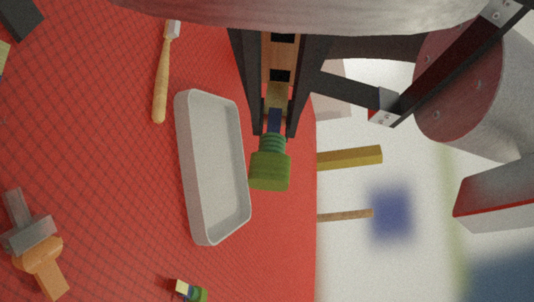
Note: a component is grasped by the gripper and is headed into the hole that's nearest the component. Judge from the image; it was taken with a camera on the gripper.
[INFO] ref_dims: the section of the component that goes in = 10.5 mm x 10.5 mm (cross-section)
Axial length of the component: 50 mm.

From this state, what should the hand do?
Shift the component 4.6 mm further from the camera. Then guide it straight in.
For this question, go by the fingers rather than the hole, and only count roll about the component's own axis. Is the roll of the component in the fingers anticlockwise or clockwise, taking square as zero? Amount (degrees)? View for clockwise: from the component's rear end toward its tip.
0 degrees
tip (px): (277, 87)
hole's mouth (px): (279, 75)
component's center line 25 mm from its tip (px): (273, 132)
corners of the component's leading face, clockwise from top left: (268, 81), (288, 83), (287, 94), (267, 92)
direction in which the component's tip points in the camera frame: [0.10, -0.92, 0.38]
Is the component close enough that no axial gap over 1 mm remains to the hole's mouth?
no
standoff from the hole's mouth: 11.2 mm
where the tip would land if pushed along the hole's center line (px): (279, 70)
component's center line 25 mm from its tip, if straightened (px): (273, 132)
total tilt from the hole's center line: 0 degrees
